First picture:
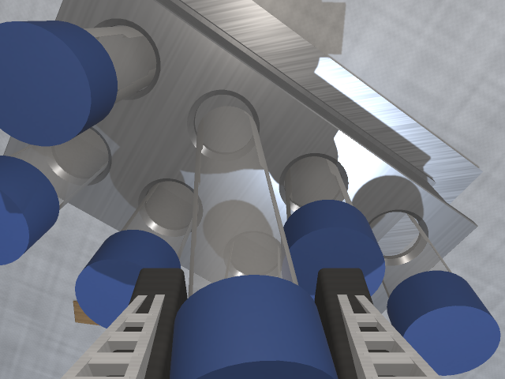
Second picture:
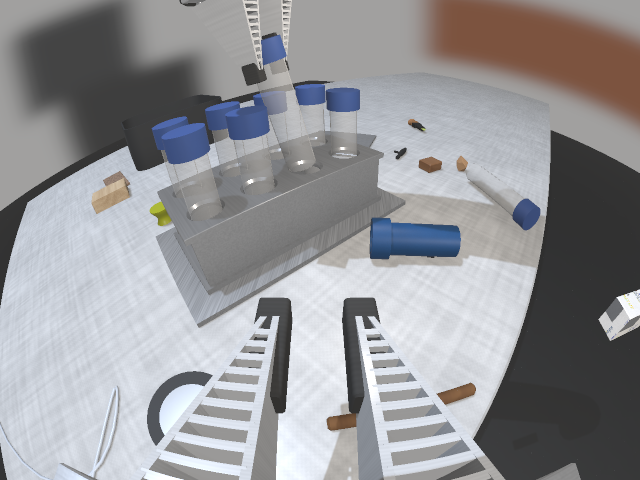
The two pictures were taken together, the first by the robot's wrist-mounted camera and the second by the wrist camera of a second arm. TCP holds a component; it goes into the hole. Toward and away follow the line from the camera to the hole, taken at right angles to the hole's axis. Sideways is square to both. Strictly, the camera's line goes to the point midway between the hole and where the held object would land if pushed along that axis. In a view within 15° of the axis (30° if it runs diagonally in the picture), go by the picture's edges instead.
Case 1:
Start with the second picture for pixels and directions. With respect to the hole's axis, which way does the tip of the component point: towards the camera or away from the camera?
Away
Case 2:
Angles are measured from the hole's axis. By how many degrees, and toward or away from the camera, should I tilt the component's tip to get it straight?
5 degrees, toward the camera.
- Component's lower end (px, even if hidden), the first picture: (227, 133)
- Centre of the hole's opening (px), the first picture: (223, 127)
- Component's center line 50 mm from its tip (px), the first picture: (236, 222)
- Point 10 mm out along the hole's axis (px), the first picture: (219, 135)
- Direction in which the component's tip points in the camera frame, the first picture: [-0.10, -0.55, 0.83]
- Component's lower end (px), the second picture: (302, 164)
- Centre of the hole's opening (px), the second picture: (305, 166)
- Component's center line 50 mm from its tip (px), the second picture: (281, 102)
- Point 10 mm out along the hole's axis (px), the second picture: (304, 154)
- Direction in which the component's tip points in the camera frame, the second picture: [0.25, 0.68, 0.69]
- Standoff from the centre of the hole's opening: 2.2 mm
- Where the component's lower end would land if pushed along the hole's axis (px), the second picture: (302, 167)
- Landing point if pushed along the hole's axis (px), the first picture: (228, 132)
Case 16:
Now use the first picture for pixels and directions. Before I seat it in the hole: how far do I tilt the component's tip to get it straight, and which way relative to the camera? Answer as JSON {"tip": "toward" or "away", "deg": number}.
{"tip": "away", "deg": 5}
